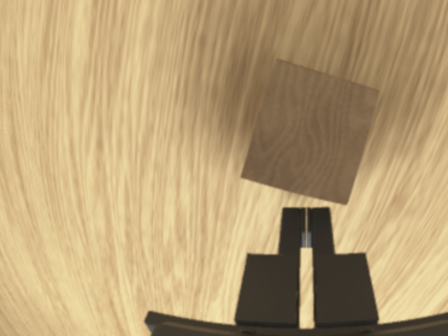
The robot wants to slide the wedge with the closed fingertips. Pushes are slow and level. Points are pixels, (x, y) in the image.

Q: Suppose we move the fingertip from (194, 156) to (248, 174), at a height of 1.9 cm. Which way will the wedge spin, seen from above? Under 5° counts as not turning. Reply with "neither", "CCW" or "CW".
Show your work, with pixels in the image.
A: In the image, it goes mostly right.
The center of mass is at (307, 142). Projected to the push's height, it's at (307, 154).
The push's line passes below the center of mass.
Pushing right, below the center of mass, turns it counterclockwise.
Answer: CCW
